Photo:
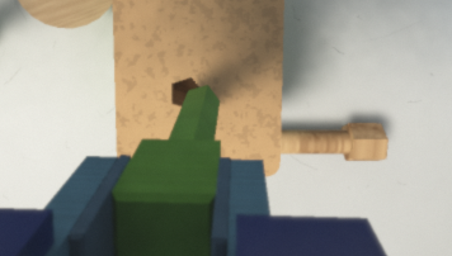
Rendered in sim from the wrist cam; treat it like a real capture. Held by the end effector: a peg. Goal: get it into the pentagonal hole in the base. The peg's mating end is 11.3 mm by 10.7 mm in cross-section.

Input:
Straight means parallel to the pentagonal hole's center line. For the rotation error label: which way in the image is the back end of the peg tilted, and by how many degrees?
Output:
Left, 7°
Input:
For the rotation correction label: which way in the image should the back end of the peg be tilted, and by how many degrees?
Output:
Right, 7°
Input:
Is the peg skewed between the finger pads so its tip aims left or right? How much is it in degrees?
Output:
0°
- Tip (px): [202, 100]
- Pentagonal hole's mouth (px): [186, 93]
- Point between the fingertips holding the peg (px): [175, 199]
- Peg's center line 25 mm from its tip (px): [195, 127]
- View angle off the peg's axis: 18°
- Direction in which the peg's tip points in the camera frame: [0.04, -0.13, 0.99]
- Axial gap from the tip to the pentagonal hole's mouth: 6.6 mm
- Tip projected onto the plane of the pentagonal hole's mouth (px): [201, 95]
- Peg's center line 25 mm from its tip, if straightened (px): [205, 127]
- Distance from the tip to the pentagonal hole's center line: 5.5 mm
